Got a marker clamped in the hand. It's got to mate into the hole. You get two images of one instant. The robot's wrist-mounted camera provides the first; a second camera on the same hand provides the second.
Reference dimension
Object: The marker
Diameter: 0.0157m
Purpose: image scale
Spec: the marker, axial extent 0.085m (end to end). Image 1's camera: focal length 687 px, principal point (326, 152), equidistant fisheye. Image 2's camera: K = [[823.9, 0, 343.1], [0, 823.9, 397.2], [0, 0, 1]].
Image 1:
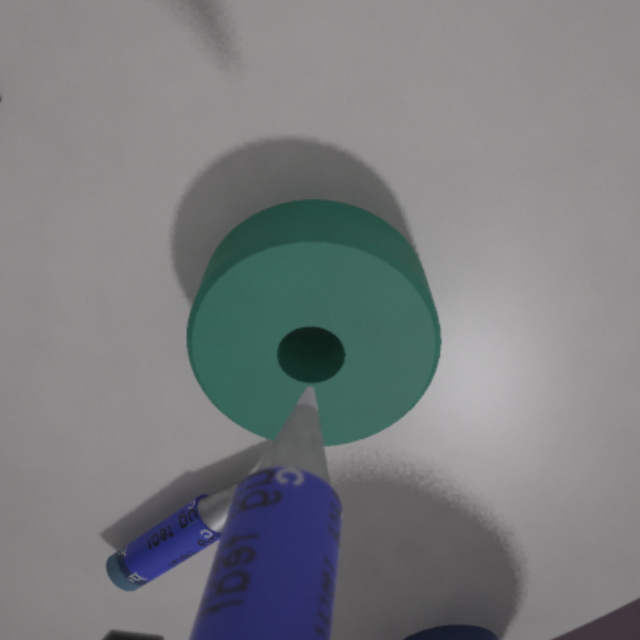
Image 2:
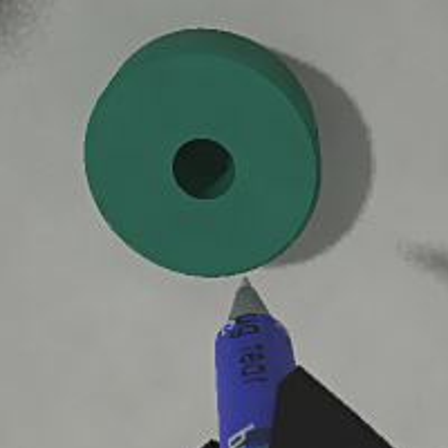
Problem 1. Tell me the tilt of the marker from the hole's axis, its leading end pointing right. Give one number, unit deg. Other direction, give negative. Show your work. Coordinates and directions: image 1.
Leading end at (310, 390)
50 mm back along its center line: (269, 595)
If it were straight, that would be at (302, 609)
The difference has a component of 32.8 px left
At about 8.12 px/mm, that's 32.8 / 8.12 = 4.0 mm
Its back end leans asin(4.0 / 50) = 5° that way, so its leading end points right
=> 5
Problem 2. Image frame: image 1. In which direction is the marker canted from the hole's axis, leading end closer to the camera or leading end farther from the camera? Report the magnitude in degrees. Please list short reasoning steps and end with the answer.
If it were straight, the marker would be seen about 35° from end-on
It's seen about 33° from end-on
Its back end leans 35 - 33 = 2° closer to the camera, so its leading end points farther from the camera
=> 2° farther
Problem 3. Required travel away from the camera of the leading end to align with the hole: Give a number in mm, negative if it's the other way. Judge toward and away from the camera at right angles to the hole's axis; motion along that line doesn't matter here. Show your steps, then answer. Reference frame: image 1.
Image 1: leading end at (310, 390), hole at (311, 355)
Image 2: leading end at (244, 279), hole at (203, 169)
Let g be the gap along the axis, d the offset away from image 1's camera, and s the offset to the right in image 1
s ≈ 0.1 mm
In image 1 it looks 6.5 mm out along the axis: 0.54 g + 0.84 d = 6.5
In image 2 it looks 21.9 mm out along the axis: 0.33 g - 0.49 d + 0.81 s = 21.9
Solving: g = 39.7 mm, d = -17.8 mm
=> 17.8
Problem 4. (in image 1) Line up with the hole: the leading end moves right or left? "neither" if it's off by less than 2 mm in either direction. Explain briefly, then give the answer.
Leading end at (310, 390), hole at (311, 355)
Gap along the axis ≈ 39.9 mm
Pushed straight in, it lands at (313, 292)
Its miss has a component of 0.2 px right
Scale that way ≈ 4.17 px/mm
Offset = 0.2 / 4.17 = 0.0 mm
=> neither
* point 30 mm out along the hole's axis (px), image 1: (308, 430)
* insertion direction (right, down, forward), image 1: [0.00, -0.27, 0.96]
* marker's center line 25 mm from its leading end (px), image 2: (250, 329)
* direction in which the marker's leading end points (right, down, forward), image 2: [-0.15, -0.54, 0.83]
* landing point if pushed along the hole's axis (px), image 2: (250, 216)
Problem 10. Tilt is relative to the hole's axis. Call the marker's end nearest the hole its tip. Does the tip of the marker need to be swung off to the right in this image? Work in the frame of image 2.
Yes.
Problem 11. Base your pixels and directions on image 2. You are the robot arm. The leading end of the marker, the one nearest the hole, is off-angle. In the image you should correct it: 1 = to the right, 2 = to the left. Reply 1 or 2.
1
